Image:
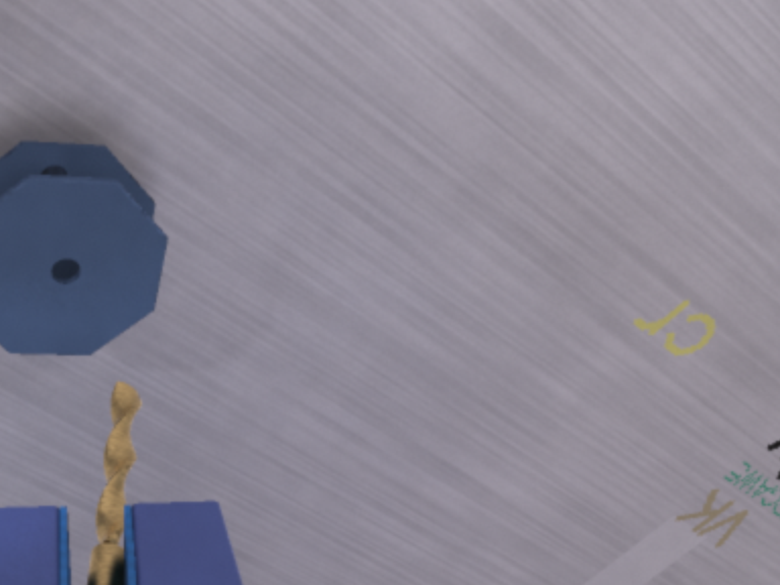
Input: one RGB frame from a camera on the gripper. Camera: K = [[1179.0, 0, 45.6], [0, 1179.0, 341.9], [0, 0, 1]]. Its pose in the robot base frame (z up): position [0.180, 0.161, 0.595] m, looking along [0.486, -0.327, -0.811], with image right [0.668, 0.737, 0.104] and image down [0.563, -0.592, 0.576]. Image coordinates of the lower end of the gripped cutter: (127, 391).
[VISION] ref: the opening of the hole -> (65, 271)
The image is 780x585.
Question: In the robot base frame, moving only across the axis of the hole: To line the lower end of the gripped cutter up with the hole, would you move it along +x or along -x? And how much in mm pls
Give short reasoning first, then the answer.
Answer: Move right ≈ -4.8 mm, along [0.50, 0.87, 0.00]
Move farther from the camera ≈ 16.4 mm, along [0.87, -0.50, 0.00]
x: -4.8 × 0.5 + 16.4 × 0.87 = 11.9 mm
So: 11.9 mm +x
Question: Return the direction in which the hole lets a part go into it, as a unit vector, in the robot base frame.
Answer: [0.00, 0.00, -1.00]
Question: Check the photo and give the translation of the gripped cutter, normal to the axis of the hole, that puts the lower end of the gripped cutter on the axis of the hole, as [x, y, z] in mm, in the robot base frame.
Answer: [11.9, -12.3, 0.0]
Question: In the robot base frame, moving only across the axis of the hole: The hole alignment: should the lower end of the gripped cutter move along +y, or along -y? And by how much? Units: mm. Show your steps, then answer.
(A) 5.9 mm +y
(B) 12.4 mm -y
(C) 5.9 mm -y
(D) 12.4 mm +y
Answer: Move right ≈ -4.8 mm, along [0.50, 0.87, 0.00]
Move farther from the camera ≈ 16.4 mm, along [0.87, -0.50, 0.00]
y: -4.8 × 0.87 + 16.4 × -0.5 = -12.4 mm
So: B
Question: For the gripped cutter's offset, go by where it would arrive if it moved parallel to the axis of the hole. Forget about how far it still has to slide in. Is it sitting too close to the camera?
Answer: Yes
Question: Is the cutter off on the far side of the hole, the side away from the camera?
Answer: No
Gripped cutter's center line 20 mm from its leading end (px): (115, 500)
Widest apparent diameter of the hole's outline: 30 px
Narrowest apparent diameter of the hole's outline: 25 px
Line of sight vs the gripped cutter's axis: 40°
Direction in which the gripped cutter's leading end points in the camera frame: [0.13, -0.60, 0.79]
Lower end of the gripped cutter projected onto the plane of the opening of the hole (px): (73, 184)
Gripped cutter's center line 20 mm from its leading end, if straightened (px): (155, 496)
